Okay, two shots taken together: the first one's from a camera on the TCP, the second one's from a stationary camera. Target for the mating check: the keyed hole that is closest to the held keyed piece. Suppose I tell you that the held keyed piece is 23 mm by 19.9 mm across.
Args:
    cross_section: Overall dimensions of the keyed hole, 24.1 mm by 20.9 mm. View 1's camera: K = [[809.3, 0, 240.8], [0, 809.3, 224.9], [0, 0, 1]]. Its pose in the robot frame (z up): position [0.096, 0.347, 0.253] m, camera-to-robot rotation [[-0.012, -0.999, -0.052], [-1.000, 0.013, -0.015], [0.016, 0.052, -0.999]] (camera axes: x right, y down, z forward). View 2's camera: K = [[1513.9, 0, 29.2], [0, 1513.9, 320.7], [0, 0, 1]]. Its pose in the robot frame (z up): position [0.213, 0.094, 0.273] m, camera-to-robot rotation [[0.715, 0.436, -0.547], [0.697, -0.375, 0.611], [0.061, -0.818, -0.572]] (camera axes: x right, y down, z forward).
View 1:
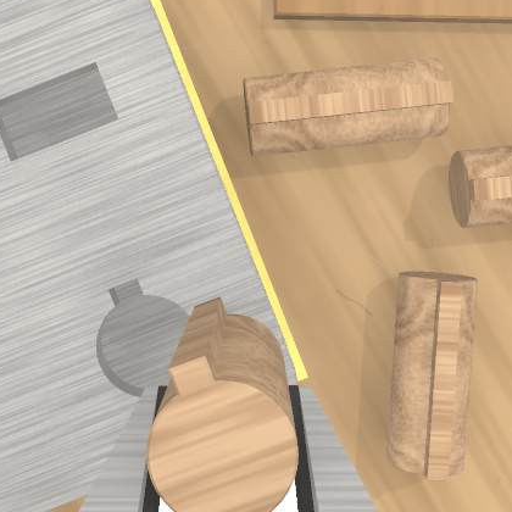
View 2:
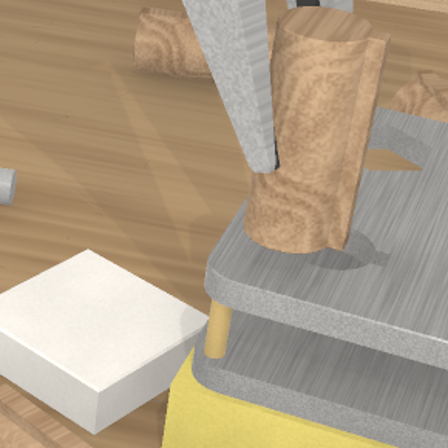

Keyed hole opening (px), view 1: [148, 346]
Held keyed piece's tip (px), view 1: [232, 364]
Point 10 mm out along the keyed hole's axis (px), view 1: [142, 357]
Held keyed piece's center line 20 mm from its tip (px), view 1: [228, 394]
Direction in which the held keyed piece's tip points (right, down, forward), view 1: [0.01, -0.07, 1.00]
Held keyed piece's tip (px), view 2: [287, 231]
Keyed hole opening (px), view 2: [330, 245]
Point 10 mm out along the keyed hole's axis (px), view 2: [338, 208]
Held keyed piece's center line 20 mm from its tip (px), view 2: [302, 151]
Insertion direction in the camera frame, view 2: [-0.06, 0.82, 0.57]
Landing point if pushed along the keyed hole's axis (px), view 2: [280, 267]
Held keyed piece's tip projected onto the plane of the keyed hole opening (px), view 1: [231, 354]
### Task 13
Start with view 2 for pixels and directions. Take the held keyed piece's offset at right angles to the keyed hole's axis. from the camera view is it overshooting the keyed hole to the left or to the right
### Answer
to the left
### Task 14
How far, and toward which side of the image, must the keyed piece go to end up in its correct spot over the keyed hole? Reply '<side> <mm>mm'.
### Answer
right 10mm
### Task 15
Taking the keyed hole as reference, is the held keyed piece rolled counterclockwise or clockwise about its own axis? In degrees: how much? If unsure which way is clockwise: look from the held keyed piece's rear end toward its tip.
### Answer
0.8 deg clockwise
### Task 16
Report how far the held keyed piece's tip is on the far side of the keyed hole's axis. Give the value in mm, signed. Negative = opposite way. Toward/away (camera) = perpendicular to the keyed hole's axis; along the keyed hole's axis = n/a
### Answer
-14
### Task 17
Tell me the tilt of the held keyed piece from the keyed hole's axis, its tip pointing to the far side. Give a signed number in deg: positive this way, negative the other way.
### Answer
-2.0
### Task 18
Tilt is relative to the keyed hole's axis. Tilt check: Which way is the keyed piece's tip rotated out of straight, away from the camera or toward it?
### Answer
The tip is rotated 2.0° toward the camera.
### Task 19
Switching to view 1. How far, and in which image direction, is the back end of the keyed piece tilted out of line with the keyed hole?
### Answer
1.7° to the left
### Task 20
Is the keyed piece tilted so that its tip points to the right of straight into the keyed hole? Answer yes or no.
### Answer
yes
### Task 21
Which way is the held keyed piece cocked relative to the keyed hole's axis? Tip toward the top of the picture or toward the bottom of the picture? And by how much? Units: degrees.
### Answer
1.1 deg up
